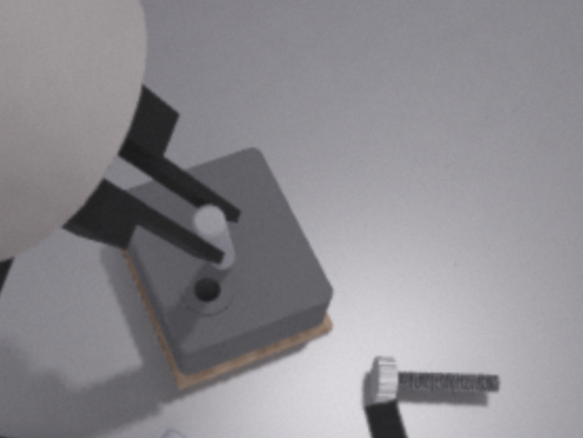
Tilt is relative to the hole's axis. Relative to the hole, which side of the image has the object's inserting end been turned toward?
Right

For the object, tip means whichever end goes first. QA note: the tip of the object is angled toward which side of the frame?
Right

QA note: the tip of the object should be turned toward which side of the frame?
Left

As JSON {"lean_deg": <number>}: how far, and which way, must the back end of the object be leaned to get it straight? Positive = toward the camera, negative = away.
{"lean_deg": -19}

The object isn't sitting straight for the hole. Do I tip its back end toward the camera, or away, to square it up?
Away

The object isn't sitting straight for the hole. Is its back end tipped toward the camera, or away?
Toward

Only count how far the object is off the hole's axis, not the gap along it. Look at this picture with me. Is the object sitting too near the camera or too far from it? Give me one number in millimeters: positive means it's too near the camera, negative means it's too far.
-13.2 mm

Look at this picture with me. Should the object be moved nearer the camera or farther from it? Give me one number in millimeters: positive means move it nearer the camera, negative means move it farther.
+13.2 mm

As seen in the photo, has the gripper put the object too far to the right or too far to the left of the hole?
It has put it too far to the right.

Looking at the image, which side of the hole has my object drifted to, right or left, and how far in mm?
Right, 5.4 mm
